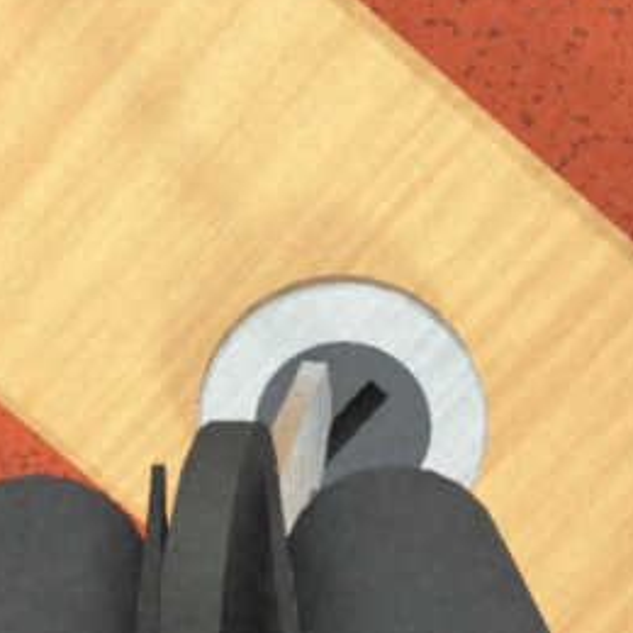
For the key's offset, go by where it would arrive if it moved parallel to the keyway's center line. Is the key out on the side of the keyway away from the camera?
No

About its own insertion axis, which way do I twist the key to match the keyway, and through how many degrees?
Clockwise, through 42 degrees.

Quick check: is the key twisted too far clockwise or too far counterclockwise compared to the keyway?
counterclockwise

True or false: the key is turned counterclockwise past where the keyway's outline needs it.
True

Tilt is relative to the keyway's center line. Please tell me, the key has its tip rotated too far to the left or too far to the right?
Too far to the right.

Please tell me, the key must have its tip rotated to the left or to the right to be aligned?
To the left.

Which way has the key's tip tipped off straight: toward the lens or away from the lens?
Away from the lens, by 3°.

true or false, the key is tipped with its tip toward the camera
false

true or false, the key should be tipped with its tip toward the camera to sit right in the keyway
true

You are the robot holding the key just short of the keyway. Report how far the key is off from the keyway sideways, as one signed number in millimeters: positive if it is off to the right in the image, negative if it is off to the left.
-1.6 mm
